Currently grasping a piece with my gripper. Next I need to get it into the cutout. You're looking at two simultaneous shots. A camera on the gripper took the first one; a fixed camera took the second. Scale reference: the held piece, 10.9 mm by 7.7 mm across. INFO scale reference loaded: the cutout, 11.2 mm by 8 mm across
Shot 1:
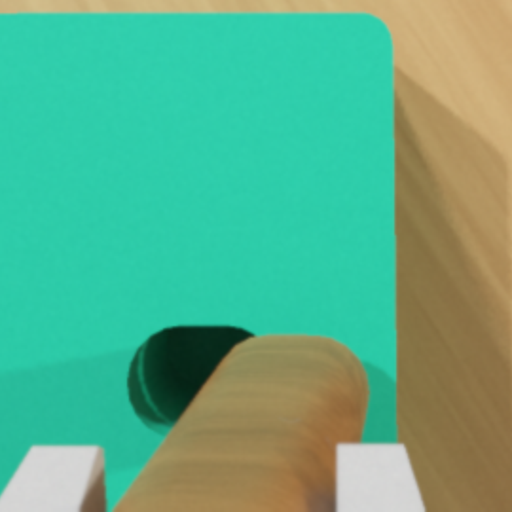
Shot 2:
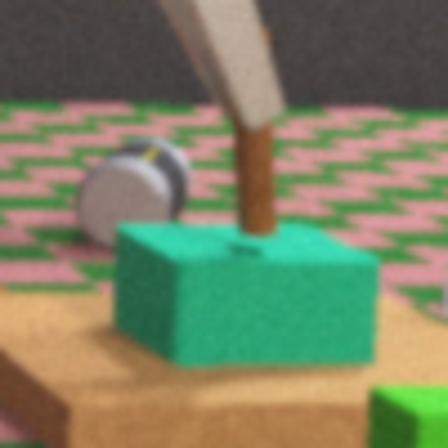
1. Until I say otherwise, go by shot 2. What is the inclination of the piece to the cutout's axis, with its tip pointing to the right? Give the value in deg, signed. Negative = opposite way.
5
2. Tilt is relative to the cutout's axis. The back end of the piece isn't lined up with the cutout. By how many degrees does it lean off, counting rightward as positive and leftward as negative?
-5°
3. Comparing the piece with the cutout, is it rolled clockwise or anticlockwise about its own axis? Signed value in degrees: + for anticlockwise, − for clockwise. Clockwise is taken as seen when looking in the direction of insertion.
0
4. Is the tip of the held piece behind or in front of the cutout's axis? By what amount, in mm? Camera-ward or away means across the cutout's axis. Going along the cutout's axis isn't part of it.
6.3 mm in front
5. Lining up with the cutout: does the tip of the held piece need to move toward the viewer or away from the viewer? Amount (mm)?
6.3 mm away
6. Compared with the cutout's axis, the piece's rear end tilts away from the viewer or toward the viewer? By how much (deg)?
2° away
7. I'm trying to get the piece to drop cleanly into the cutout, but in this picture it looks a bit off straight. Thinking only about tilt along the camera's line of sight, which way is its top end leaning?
Away from the camera
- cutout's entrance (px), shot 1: [202, 381]
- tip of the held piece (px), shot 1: [291, 391]
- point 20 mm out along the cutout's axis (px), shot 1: [164, 440]
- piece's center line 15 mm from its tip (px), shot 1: [262, 457]
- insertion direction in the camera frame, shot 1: [0.00, 0.18, 0.98]
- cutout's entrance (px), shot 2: [244, 249]
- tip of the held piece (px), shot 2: [256, 233]
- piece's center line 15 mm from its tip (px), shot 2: [253, 165]
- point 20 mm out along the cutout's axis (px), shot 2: [249, 160]
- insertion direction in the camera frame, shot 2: [-0.04, 1.00, 0.05]
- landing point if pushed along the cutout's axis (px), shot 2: [255, 255]
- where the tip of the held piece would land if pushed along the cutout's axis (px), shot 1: [294, 380]
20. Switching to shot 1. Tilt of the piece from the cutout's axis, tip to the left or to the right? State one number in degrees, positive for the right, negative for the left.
4
